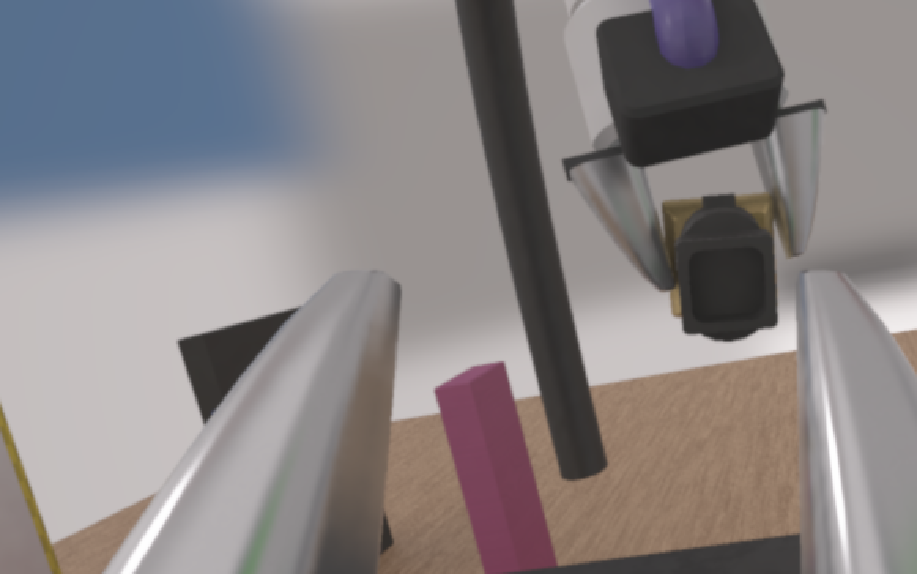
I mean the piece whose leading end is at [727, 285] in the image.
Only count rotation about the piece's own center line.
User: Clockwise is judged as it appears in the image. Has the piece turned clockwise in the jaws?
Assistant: yes
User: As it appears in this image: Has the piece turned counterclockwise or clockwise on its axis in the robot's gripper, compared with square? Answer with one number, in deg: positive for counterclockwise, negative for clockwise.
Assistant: -8
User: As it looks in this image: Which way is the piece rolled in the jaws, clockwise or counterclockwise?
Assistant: clockwise
